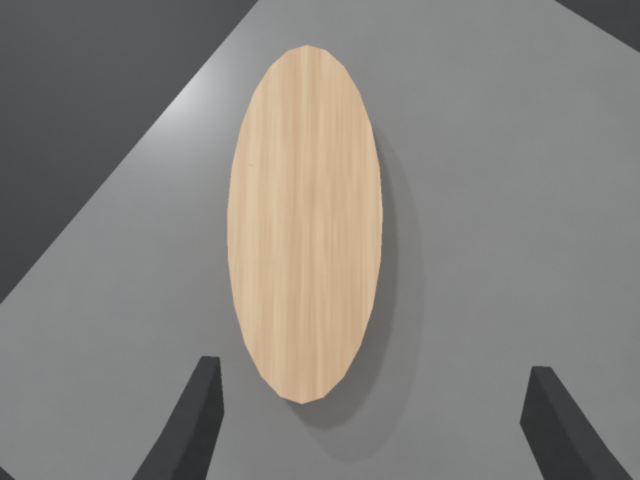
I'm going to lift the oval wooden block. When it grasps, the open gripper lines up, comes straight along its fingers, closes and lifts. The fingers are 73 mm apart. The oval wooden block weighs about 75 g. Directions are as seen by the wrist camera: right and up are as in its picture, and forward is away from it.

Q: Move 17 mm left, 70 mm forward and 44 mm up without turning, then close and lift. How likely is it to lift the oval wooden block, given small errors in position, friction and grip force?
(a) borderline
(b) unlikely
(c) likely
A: a
